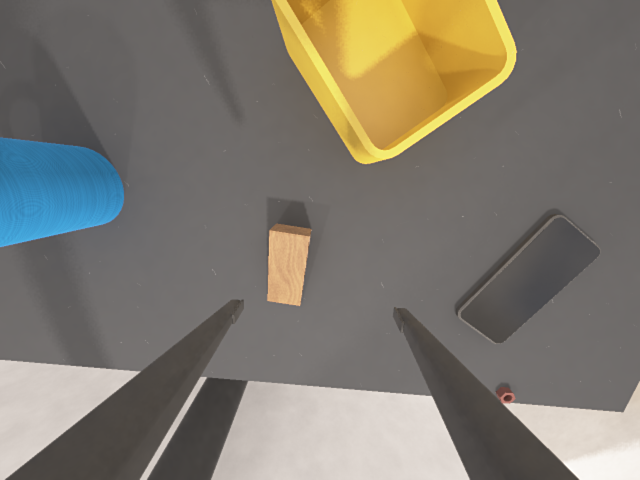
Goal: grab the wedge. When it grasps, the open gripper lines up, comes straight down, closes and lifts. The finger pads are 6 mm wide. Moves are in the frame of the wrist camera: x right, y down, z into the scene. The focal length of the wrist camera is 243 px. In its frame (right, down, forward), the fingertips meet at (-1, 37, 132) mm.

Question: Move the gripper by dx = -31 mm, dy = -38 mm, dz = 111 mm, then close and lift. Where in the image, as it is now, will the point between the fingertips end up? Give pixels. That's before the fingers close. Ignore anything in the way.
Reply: (288, 238)

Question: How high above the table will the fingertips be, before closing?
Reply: 14 mm

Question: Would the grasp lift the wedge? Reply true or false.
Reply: true
